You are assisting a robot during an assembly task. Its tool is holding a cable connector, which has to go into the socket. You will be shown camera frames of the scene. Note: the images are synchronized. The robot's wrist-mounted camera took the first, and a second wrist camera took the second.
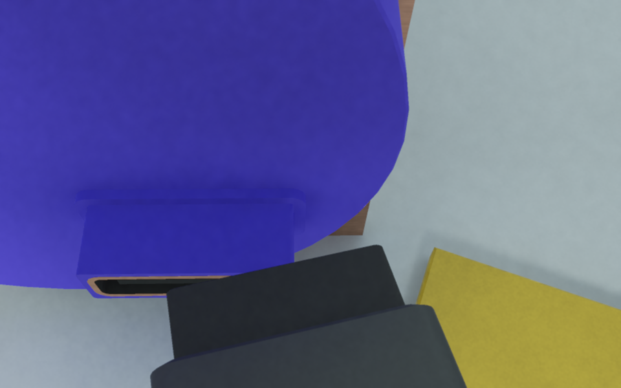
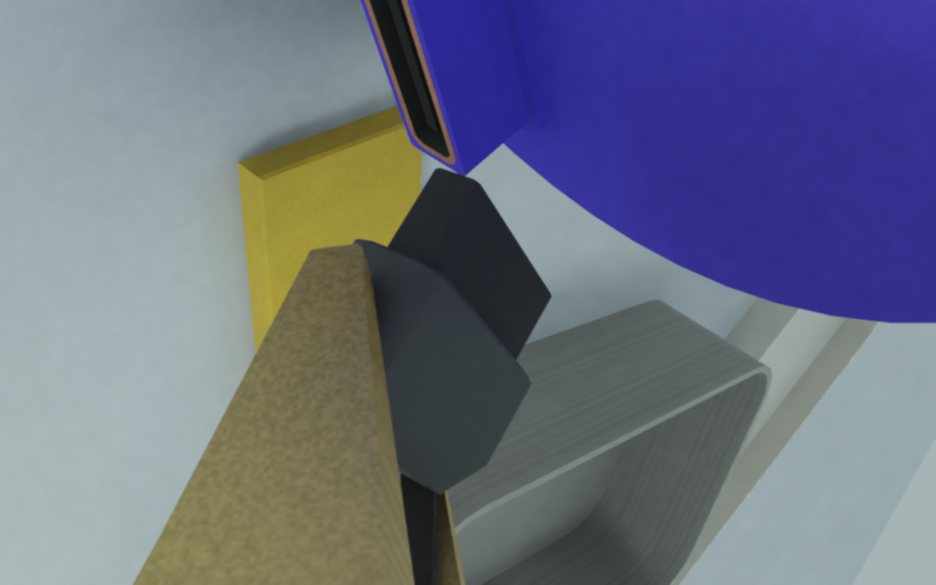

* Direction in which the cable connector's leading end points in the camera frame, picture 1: [-0.24, -0.74, 0.62]
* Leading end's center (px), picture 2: [499, 237]
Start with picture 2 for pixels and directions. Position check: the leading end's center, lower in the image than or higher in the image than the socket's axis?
Lower
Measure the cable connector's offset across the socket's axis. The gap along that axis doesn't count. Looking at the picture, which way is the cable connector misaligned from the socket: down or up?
Down
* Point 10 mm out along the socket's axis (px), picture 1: [185, 347]
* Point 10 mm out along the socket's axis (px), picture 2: [343, 111]
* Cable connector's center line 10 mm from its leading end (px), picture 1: [294, 344]
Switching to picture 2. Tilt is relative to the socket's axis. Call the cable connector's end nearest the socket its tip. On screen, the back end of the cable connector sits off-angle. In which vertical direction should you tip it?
Up
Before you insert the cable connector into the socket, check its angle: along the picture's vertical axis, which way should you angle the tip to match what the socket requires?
Down
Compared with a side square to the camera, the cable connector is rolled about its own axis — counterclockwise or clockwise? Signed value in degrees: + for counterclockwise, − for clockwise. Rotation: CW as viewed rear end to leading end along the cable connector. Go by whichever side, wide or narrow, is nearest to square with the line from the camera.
31
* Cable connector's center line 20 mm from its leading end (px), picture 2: [414, 381]
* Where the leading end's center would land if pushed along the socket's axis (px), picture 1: [277, 239]
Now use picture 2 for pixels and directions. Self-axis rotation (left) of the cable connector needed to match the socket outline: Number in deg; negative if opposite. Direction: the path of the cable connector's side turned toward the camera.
-1
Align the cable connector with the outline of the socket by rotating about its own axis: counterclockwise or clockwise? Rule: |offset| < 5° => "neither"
neither
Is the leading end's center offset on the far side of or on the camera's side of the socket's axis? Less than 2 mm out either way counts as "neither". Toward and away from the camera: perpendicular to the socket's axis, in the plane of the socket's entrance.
neither
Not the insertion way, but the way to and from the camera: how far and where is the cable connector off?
1.2 mm too close to the camera
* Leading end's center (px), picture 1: [277, 277]
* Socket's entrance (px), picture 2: [405, 62]
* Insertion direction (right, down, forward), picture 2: [0.70, -0.64, 0.30]
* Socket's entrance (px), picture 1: [190, 285]
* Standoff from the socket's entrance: 5.6 mm
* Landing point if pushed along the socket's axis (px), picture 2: [531, 208]
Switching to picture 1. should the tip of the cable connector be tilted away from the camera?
no
